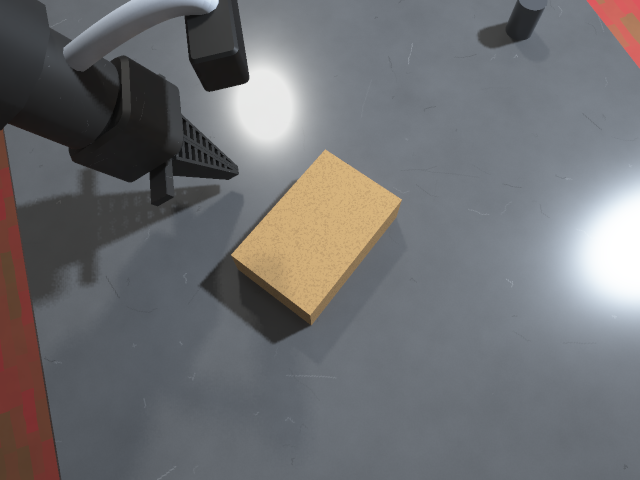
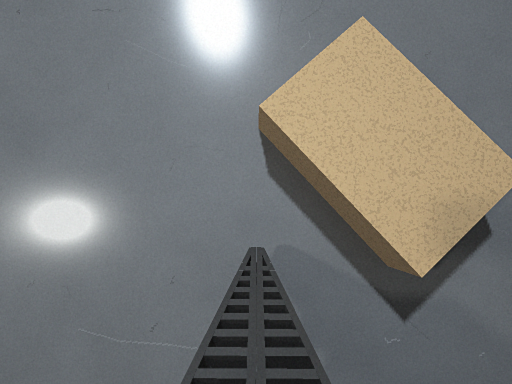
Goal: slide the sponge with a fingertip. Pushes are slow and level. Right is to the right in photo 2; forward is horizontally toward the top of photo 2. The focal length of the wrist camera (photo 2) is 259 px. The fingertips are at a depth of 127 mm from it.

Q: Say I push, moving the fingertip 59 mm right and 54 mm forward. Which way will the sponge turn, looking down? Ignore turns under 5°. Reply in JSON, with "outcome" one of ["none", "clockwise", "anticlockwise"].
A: {"outcome": "none"}

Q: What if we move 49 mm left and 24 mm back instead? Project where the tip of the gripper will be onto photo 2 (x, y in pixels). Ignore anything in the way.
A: [154, 307]
